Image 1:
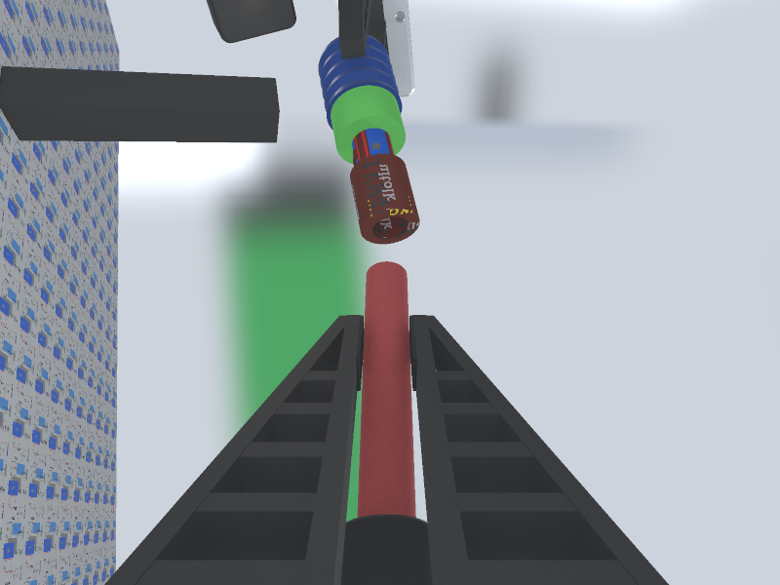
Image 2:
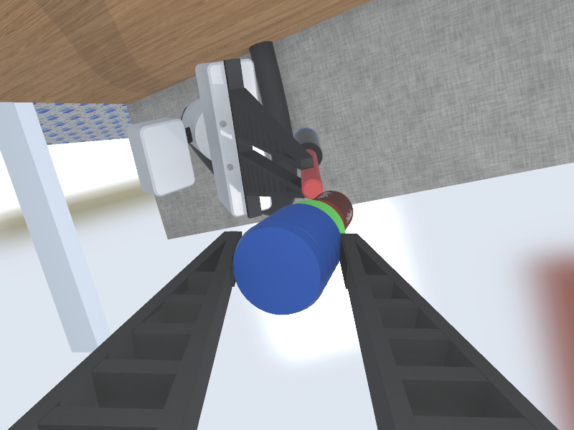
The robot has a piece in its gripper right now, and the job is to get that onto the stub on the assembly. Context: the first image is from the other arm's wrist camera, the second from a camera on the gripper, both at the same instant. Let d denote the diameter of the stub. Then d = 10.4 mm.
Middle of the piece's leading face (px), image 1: (390, 228)
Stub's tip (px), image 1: (386, 273)
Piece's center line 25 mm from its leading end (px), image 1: (375, 163)
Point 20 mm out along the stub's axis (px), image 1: (386, 223)
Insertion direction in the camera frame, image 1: [0.00, 0.73, -0.69]
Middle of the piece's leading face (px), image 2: (332, 211)
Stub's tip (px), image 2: (312, 190)
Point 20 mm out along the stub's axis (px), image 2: (314, 205)
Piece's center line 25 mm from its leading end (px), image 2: (318, 226)
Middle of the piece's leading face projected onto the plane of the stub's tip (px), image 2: (327, 190)
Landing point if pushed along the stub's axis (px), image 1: (391, 292)

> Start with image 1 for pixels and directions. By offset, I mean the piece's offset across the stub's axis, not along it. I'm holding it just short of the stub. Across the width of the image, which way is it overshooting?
To the right.

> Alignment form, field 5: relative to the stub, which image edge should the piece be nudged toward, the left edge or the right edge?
Left edge

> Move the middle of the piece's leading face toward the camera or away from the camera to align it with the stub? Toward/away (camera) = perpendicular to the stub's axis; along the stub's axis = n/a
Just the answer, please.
Toward

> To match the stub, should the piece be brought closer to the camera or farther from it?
Closer

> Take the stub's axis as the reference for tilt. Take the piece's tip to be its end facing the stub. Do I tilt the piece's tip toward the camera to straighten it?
Yes.

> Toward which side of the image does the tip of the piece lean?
Right

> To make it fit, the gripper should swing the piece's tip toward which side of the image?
Left
